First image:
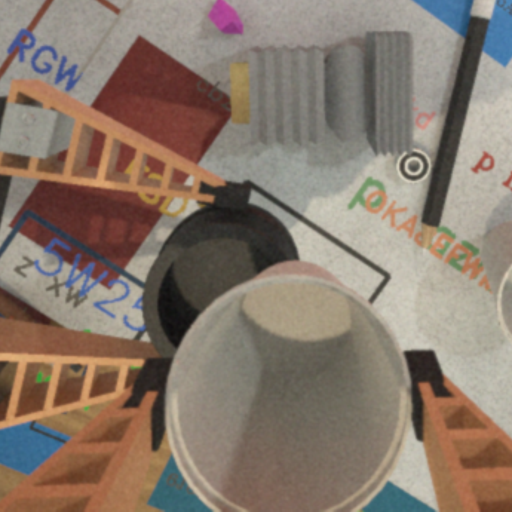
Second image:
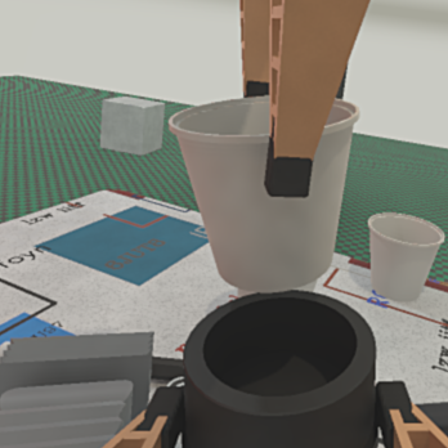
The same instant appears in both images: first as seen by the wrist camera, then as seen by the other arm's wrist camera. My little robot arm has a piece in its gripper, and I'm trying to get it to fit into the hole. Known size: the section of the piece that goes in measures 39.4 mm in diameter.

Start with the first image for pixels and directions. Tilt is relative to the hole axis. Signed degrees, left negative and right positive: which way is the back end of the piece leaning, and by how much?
-3°

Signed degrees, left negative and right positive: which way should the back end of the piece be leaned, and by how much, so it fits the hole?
+3°

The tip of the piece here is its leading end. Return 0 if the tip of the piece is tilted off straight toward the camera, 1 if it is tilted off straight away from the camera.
1

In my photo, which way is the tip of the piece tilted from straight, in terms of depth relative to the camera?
Away from the camera

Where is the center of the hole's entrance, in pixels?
(221, 301)

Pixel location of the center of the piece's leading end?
(295, 320)

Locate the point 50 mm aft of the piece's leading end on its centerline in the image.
(289, 397)

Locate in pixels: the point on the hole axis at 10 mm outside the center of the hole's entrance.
(217, 313)

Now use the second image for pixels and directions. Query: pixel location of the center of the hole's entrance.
(281, 338)

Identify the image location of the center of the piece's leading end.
(275, 258)

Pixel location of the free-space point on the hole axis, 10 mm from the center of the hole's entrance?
(280, 307)

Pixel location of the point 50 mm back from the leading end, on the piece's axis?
(266, 118)

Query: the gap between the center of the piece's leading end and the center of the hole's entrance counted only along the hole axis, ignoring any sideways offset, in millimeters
12.1 mm

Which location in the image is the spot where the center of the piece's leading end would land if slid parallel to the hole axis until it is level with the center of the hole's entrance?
(275, 291)

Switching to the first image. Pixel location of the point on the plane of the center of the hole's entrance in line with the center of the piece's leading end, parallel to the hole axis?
(294, 305)
